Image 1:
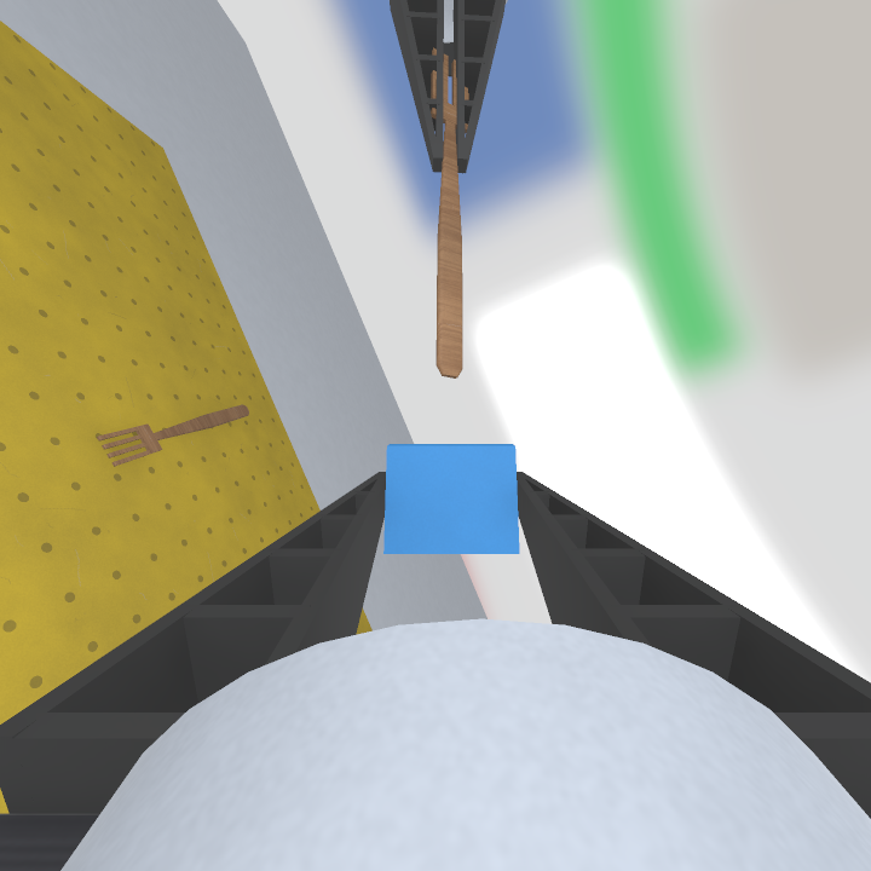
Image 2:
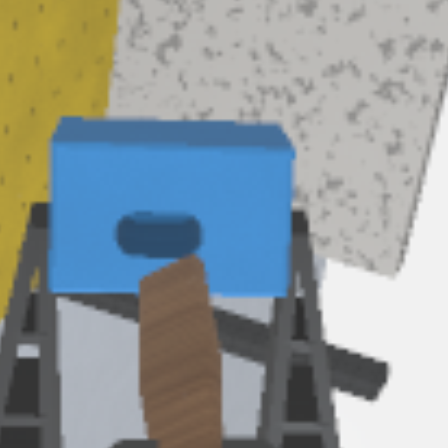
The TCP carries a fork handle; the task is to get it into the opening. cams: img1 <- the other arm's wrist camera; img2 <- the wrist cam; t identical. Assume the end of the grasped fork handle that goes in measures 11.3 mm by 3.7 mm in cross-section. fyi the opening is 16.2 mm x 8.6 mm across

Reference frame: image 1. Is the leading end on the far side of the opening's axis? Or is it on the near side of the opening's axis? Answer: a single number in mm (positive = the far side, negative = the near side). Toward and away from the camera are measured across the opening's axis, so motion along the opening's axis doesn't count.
-0.1
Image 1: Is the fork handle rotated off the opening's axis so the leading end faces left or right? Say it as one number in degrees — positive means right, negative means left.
0
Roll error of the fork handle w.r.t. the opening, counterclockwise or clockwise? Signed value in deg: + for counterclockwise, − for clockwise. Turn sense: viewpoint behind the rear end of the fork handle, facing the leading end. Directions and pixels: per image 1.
27
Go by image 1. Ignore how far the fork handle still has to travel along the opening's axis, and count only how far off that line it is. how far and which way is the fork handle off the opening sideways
1.8 mm right
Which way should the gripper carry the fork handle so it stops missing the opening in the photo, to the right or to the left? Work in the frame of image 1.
It should carry it to the left.
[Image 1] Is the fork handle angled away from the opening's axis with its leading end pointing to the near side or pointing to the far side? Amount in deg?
0 deg
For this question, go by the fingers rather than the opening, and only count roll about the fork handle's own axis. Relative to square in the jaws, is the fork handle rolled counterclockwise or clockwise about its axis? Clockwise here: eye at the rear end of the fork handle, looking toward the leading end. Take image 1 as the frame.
counterclockwise
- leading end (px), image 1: [449, 376]
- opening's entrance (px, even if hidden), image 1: [445, 449]
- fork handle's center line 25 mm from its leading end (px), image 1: [449, 317]
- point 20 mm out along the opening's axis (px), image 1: [445, 398]
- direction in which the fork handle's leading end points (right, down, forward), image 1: [-0.01, 0.97, -0.23]
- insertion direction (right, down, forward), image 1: [0.00, 0.98, -0.22]
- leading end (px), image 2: [171, 270]
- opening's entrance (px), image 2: [159, 235]
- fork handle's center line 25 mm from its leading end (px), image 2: [174, 306]
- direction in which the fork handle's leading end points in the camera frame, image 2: [-0.02, -0.25, 0.97]
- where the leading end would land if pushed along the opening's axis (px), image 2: [168, 235]
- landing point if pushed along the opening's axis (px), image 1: [449, 449]
